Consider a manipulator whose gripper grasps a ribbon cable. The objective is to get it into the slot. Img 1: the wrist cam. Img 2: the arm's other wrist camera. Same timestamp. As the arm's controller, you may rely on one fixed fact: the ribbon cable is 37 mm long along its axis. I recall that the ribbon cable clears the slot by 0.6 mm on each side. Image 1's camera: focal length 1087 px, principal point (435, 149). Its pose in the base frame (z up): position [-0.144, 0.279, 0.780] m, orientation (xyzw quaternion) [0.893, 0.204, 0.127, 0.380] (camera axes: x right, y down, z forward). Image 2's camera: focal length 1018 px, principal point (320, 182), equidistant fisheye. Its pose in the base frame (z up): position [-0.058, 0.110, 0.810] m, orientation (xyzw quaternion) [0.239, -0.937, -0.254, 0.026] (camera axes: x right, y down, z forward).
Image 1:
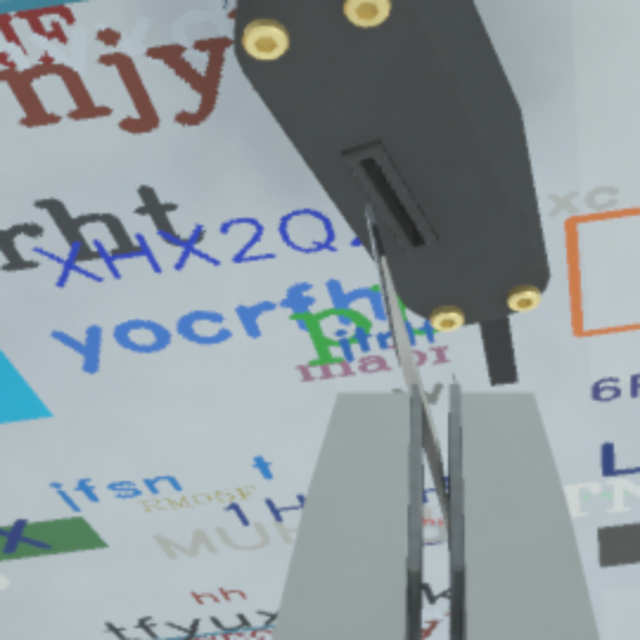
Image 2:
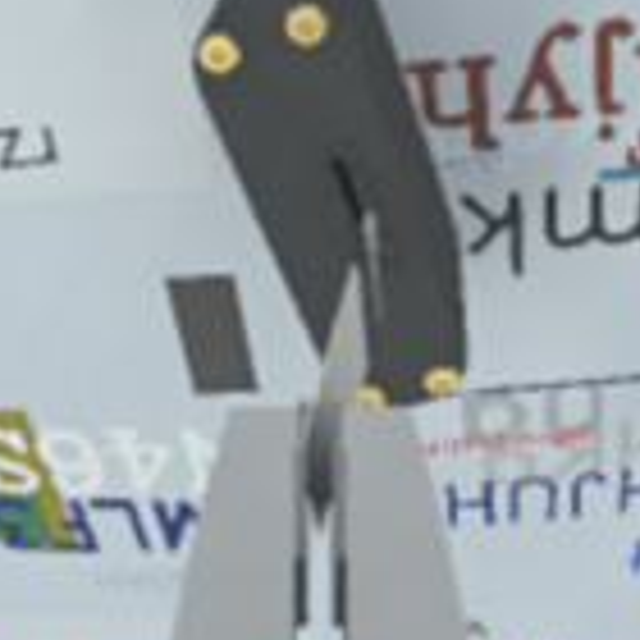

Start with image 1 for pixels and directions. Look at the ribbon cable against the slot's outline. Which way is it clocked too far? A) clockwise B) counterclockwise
A

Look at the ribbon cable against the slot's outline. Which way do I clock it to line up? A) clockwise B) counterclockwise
B

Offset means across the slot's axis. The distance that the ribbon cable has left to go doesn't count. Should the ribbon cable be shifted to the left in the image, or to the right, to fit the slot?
It should be shifted to the right.

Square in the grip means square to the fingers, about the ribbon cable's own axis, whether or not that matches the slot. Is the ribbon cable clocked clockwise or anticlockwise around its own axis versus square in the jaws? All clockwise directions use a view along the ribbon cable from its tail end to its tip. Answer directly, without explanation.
anticlockwise

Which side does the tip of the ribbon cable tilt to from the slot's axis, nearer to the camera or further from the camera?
further

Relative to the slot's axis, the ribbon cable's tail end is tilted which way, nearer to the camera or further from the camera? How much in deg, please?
11° nearer

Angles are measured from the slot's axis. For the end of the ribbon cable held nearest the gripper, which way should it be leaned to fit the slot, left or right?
left

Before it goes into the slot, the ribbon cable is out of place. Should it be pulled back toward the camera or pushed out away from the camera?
Pushed out

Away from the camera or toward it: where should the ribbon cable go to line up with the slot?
Away from it
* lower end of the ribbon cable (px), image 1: (377, 259)
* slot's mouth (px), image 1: (394, 205)
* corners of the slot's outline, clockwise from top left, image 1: (358, 162), (372, 158), (426, 245), (413, 248)
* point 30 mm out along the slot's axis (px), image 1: (406, 402)
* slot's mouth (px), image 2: (359, 217)
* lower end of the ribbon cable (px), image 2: (375, 263)
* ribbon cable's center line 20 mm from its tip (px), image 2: (344, 375)
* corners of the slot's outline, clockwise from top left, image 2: (329, 160), (342, 156), (387, 271), (374, 274)
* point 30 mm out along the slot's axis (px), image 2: (349, 348)
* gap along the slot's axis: 9.8 mm
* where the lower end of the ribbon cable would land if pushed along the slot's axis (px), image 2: (377, 225)
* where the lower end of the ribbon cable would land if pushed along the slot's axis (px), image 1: (374, 201)
